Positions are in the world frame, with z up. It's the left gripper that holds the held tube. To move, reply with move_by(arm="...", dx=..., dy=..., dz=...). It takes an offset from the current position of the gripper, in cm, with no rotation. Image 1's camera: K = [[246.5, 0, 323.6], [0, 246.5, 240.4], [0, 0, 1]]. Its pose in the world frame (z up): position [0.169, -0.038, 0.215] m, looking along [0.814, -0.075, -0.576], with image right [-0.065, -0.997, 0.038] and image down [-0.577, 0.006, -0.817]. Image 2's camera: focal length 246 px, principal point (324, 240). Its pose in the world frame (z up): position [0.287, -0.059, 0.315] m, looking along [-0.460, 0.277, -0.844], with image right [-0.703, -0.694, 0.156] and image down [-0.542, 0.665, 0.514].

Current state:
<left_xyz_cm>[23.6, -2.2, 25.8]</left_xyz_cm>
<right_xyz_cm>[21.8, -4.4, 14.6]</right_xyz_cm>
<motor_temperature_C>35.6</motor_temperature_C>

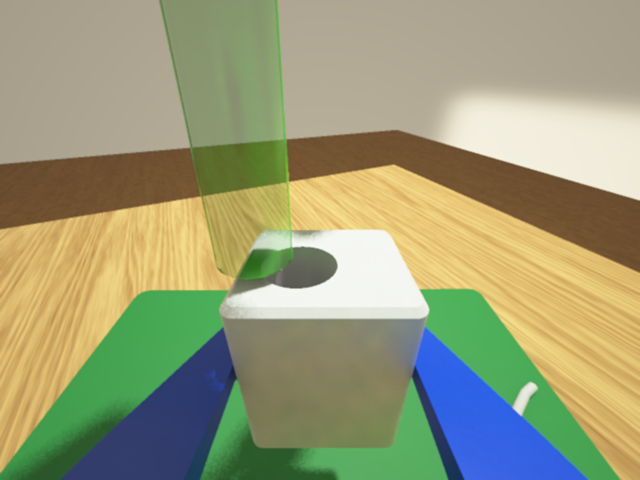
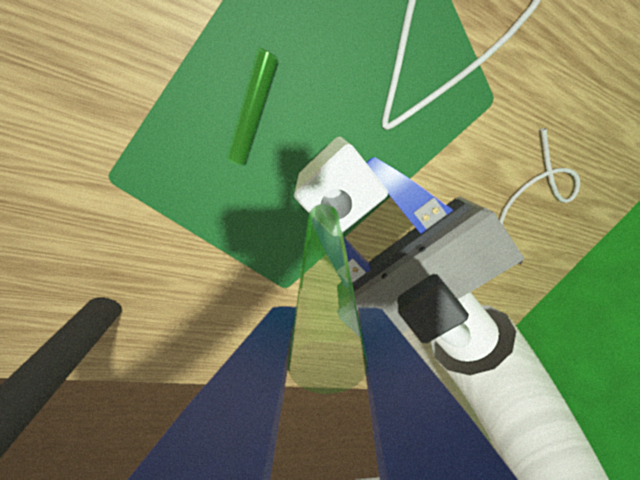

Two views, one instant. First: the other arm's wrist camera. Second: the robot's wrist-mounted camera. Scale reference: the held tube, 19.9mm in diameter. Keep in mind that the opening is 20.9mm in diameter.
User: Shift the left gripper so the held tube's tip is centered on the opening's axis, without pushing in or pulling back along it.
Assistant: move_by(arm="left", dx=0.0, dy=-1.2, dz=0.0)
